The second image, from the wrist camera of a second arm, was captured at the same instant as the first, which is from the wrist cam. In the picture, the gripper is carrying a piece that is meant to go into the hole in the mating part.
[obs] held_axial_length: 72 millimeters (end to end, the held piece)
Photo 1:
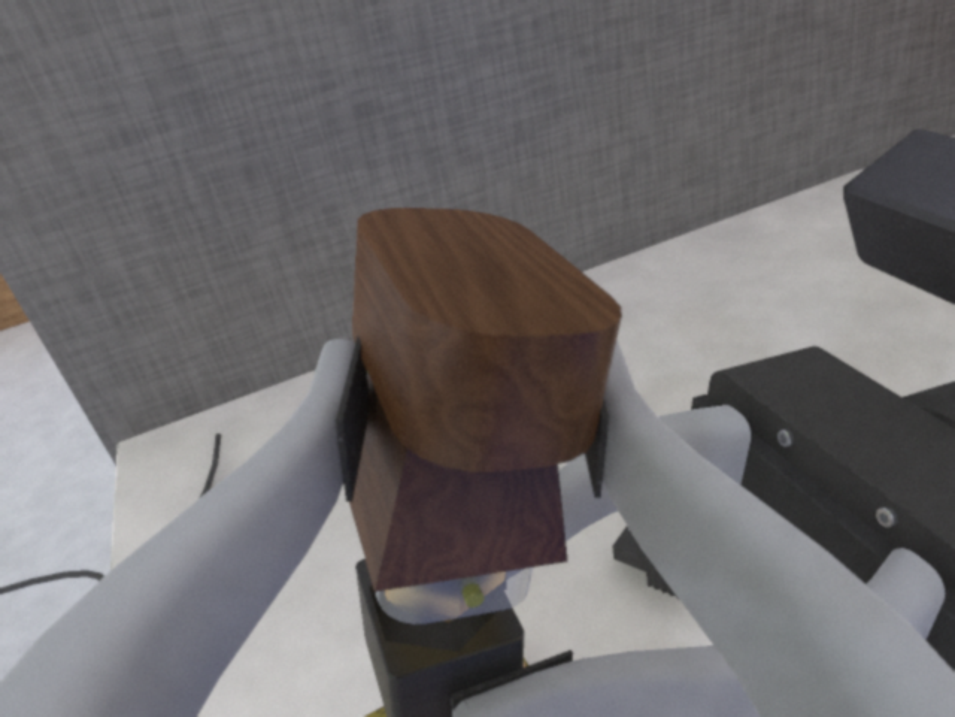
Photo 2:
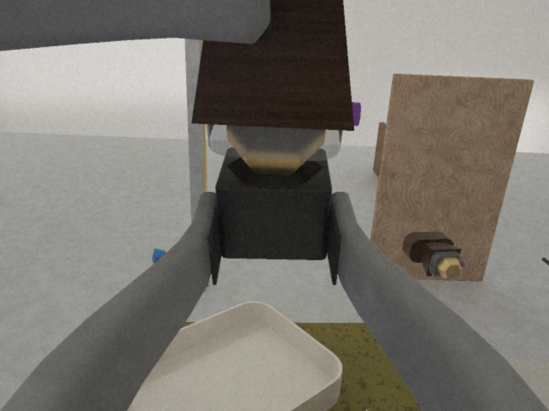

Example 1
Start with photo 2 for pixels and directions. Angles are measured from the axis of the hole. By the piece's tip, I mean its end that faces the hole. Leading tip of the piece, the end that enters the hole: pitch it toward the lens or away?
Toward the lens

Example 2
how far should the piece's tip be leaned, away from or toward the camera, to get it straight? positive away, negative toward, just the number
-9°

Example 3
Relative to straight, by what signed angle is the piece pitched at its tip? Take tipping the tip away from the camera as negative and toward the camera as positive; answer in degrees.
-9°
